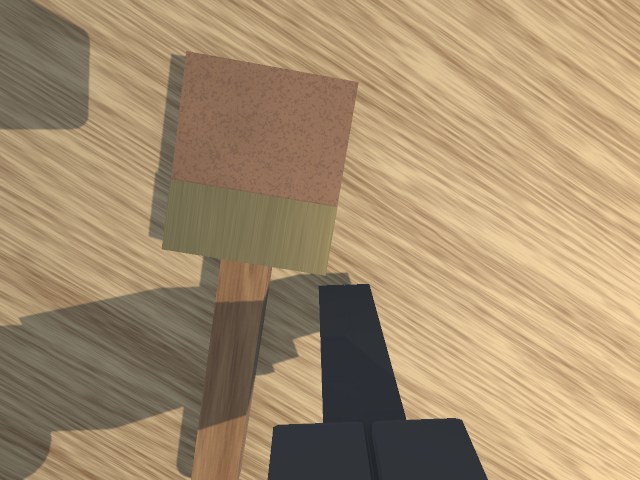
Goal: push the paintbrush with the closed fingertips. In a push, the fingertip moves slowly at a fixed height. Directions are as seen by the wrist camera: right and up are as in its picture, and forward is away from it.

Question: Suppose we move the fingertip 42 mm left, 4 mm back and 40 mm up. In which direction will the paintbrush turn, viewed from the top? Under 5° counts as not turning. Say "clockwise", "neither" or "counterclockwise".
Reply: counterclockwise

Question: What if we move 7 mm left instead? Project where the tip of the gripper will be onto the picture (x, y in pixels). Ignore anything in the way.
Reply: (325, 302)

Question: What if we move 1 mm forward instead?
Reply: (343, 301)

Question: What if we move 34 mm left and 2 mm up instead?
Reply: (259, 297)
